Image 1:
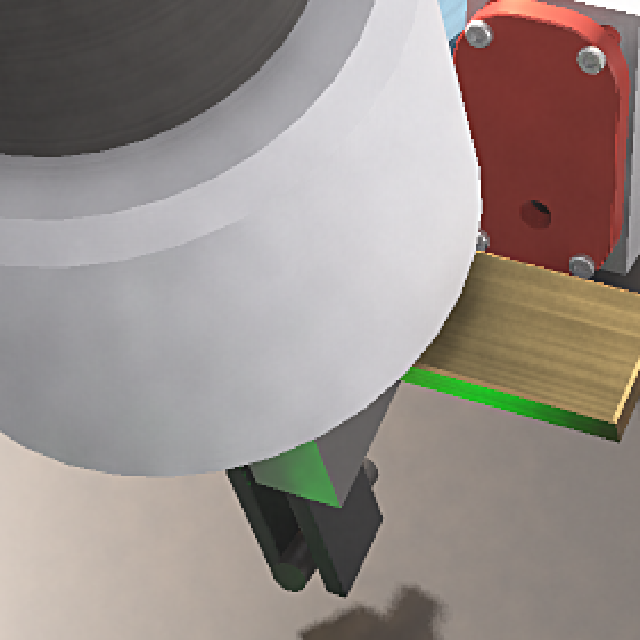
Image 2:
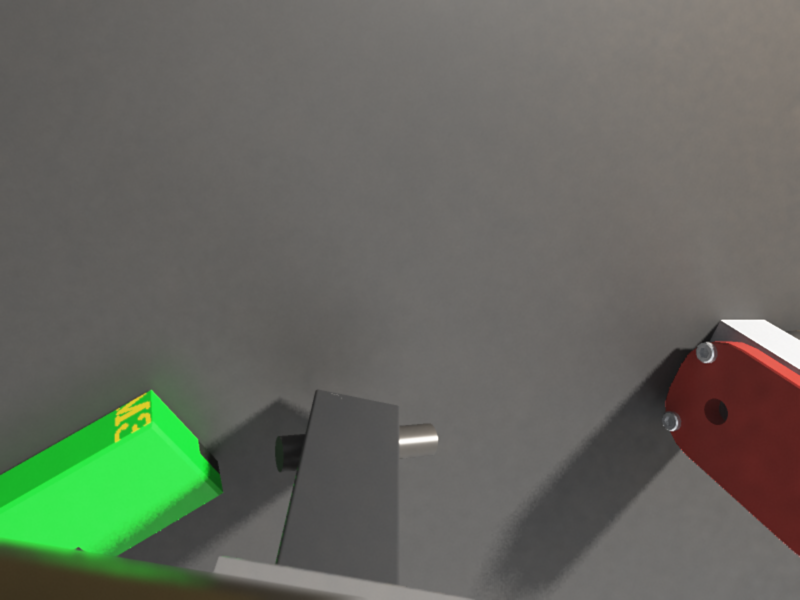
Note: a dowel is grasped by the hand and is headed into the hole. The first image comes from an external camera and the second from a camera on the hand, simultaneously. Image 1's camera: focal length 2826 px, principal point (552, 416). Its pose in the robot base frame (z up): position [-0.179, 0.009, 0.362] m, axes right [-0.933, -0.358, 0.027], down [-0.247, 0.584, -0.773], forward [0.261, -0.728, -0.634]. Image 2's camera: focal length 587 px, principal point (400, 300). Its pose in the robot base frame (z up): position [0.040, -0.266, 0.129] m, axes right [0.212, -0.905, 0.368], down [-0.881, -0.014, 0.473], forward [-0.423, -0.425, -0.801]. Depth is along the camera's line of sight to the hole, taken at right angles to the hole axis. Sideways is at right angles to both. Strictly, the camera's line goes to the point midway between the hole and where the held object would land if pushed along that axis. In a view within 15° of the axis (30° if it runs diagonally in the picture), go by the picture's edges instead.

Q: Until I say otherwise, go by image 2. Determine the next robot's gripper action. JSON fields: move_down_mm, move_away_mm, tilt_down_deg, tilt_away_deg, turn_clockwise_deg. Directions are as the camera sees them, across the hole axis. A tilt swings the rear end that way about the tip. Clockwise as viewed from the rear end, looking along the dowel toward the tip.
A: {"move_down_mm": 0.1, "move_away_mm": 0.0, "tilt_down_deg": 0, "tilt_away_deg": 0, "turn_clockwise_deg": 0}
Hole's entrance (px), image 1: (535, 214)
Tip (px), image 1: (362, 469)
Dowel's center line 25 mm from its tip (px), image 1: (299, 562)
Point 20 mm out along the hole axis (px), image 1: (495, 273)
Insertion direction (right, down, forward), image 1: [0.36, -0.58, 0.73]
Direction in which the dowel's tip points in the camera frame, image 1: [0.36, -0.58, 0.73]
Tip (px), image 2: (430, 439)
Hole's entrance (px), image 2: (715, 411)
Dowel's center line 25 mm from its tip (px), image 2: (301, 451)
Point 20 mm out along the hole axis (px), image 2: (657, 417)
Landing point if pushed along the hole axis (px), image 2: (715, 411)
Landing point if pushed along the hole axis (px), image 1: (535, 215)
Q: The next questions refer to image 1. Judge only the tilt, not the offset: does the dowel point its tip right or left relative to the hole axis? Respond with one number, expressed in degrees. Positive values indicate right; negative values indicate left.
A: 0
